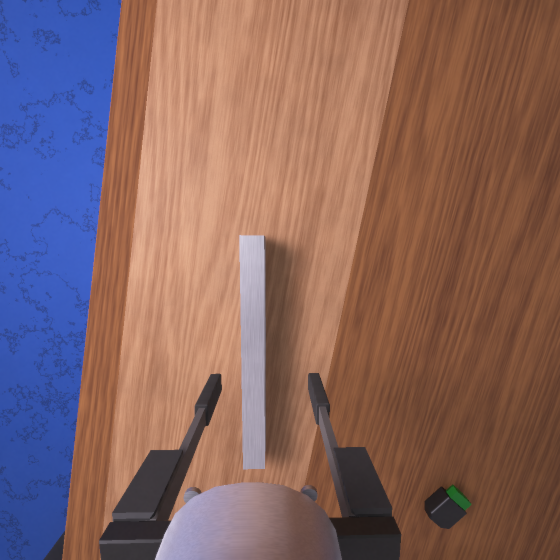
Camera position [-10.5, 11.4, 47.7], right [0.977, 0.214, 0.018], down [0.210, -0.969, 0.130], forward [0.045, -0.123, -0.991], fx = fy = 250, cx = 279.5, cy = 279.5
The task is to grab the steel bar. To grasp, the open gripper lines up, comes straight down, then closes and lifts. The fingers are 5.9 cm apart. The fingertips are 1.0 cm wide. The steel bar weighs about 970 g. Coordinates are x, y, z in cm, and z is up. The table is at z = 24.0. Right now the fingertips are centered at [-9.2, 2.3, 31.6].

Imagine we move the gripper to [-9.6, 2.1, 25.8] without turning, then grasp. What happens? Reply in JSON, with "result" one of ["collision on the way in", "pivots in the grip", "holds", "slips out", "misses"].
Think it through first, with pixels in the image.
Open fingertips: [230, 349] and [294, 349]
Their height above the table: 1.8 cm
Way in: clear.
The fingers overlap it by 1.0 cm from their tips.
Width at the pads: 1.9 cm
Once gripped, the pads press on it head-on.
Weight: about 970 g
Center of mass: [254, 352], 0.5 cm horizontally from the middle of where it's gripped
The pads can hold that.
Answer: {"result": "holds"}

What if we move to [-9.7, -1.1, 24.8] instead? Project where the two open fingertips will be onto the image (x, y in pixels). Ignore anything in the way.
[225, 375] and [286, 375]

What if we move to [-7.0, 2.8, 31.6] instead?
[254, 381] and [340, 381]

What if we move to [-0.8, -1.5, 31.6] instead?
[327, 452] and [409, 451]

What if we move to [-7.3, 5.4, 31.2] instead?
[258, 342] and [343, 341]
